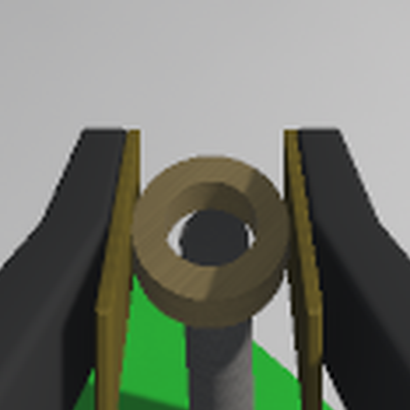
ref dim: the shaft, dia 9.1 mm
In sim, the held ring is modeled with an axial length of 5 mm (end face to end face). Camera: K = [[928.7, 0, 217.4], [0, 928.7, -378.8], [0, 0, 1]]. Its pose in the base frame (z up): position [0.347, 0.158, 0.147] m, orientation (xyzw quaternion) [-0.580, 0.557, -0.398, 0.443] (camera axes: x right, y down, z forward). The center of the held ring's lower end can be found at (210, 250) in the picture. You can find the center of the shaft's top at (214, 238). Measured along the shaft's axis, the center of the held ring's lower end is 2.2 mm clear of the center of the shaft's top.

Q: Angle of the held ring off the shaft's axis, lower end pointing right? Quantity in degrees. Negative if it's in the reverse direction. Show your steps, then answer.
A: Lower end at (210, 250)
10 mm back along its center line: (210, 189)
If it were straight, that would be at (207, 188)
The difference has a component of 2.5 px right
At about 8.21 px/mm, that's 2.5 / 8.21 = 0.3 mm
Its back end leans asin(0.3 / 10) = 2° that way, so its lower end points left
Final answer: -2
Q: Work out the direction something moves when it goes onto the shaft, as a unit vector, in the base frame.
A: [0.00, 0.00, -1.00]
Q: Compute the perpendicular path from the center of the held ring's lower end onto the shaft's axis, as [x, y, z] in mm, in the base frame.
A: [3.5, -0.1, 0.0]
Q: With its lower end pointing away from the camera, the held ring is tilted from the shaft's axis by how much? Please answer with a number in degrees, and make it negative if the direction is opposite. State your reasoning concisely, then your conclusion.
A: If it were straight, the held ring would be seen about 39° from end-on
It's seen about 38° from end-on
Its back end leans 39 - 38 = 1° closer to the camera, so its lower end points farther from the camera
Final answer: +1
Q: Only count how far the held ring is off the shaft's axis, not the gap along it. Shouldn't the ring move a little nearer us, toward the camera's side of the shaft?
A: No
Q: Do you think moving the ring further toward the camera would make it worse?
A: Yes
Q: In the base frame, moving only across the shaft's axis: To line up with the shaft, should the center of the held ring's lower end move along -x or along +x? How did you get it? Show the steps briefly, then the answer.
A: Move right ≈ 0.5 mm, along [0.11, -0.99, 0.00]
Move farther from the camera ≈ 3.4 mm, along [0.99, 0.11, 0.00]
x: 0.5 × 0.11 + 3.4 × 0.99 = 3.4 mm
Final answer: +x
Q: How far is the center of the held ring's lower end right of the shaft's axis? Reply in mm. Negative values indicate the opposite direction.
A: -0.5
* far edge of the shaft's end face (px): (212, 207)
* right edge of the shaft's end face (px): (248, 235)
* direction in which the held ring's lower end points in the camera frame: [0.00, 0.95, 0.30]
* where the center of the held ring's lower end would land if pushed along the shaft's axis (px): (211, 263)
